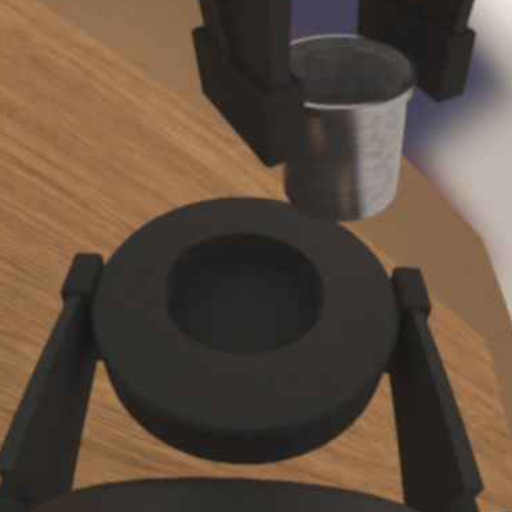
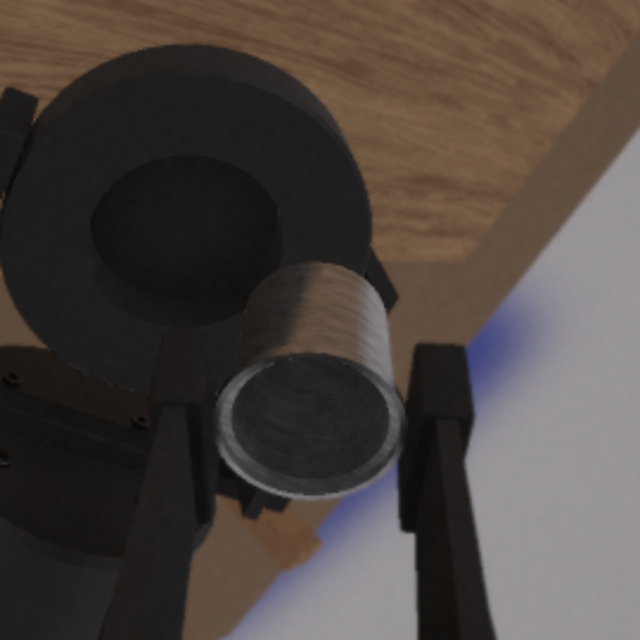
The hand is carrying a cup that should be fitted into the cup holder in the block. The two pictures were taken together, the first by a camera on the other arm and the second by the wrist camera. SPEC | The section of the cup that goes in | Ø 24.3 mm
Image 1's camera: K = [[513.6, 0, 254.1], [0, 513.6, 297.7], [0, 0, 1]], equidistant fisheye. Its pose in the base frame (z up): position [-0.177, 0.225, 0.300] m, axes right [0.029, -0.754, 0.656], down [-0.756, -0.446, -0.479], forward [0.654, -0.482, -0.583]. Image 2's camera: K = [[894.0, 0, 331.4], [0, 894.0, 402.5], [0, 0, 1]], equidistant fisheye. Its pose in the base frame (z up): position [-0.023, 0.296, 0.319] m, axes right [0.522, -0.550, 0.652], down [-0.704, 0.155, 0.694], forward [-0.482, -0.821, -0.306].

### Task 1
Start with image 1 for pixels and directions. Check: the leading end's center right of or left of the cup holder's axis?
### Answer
Right

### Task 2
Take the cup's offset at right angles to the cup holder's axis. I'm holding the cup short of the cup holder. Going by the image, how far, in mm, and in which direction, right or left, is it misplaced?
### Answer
18.3 mm, right

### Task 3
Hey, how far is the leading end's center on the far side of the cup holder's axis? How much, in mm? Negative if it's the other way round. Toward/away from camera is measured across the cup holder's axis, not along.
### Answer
+10.6

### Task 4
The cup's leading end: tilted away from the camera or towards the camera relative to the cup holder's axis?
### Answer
Away
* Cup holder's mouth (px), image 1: (243, 287)
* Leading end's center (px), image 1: (339, 181)
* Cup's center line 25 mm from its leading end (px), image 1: (337, 79)
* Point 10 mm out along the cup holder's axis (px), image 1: (245, 256)
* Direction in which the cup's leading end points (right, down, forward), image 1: [0.12, 0.59, 0.80]
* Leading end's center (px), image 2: (315, 323)
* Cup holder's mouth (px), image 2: (185, 246)
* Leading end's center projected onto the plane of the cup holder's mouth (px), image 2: (295, 248)
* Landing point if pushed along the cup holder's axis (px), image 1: (323, 265)
